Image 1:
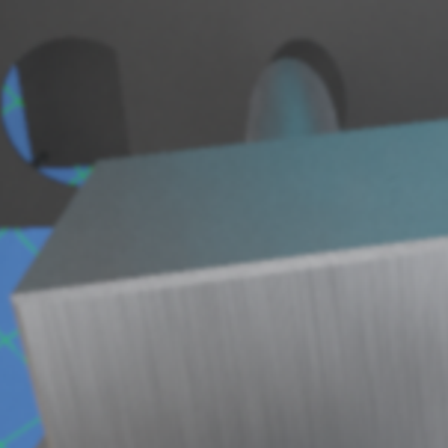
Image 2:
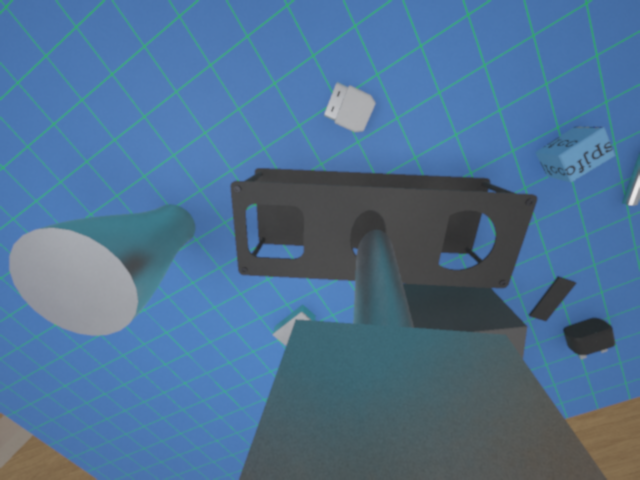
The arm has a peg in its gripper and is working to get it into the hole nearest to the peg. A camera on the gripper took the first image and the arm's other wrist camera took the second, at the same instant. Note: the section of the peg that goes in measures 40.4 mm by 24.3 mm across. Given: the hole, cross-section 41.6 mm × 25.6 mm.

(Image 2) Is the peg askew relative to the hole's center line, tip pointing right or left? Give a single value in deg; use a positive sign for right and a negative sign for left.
+5
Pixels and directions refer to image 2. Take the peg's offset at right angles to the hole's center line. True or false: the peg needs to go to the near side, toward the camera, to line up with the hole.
True
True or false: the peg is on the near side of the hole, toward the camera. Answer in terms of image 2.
False
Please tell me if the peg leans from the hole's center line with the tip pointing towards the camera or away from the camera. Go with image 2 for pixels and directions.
Away
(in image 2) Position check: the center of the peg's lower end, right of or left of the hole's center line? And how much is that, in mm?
0.4 mm right
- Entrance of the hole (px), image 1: (304, 104)
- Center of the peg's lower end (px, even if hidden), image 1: (293, 126)
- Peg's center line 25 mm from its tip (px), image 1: (295, 153)
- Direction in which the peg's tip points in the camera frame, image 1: [-0.14, -0.29, 0.95]
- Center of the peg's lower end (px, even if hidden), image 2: (374, 257)
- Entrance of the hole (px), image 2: (368, 237)
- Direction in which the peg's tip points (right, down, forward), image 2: [0.12, -0.36, 0.92]
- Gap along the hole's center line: 32.0 mm
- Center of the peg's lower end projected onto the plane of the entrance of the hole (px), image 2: (369, 239)
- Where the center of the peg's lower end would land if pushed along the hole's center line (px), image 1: (300, 100)
